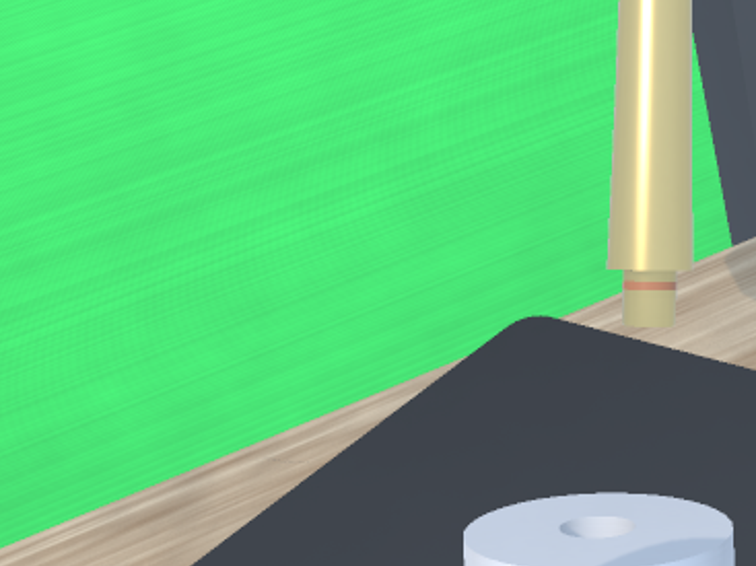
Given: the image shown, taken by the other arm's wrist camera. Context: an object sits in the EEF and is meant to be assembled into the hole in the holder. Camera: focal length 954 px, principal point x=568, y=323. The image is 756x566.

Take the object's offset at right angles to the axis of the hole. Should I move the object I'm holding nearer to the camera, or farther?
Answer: I should move it nearer.
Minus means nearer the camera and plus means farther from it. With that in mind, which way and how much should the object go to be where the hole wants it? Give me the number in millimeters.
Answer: -19.3 mm
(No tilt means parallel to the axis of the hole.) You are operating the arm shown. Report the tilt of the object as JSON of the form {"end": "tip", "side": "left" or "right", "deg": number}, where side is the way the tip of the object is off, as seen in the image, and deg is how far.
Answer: {"end": "tip", "side": "left", "deg": 3.2}
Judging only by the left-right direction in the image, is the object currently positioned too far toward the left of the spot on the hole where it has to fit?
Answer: No
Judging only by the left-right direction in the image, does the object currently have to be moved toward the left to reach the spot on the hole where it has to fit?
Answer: Yes
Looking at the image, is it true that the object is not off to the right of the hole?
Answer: No
